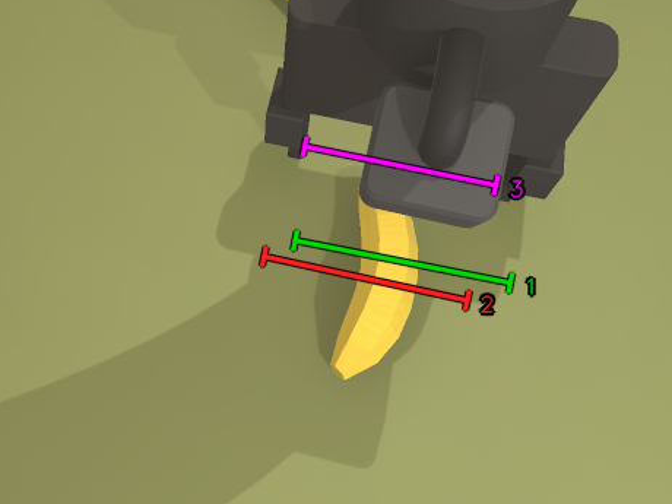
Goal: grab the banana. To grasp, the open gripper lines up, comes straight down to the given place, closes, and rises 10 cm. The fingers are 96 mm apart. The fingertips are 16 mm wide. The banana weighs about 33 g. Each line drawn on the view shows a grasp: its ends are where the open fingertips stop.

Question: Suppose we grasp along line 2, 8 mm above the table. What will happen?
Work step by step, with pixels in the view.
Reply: Open fingertips: (264, 256) and (467, 300)
Way in: clear.
The fingers overlap it by 15 mm from their tips.
Width at the pads: 26 mm
Once gripped, the pads press on it head-on.
Weight: about 33 g
Center of mass: (381, 272), 4 mm horizontally from the middle of where it's gripped
The pads can hold that.
Answer: It's held firmly, and lifts cleanly.
